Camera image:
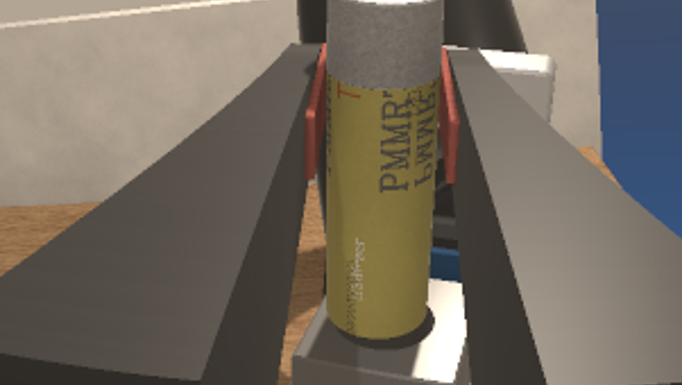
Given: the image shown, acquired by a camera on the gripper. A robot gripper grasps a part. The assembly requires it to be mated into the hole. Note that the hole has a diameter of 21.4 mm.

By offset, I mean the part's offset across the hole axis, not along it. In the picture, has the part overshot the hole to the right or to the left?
It has overshot to the left.
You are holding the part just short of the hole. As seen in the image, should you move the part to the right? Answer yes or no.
Yes
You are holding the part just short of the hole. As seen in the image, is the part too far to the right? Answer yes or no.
No
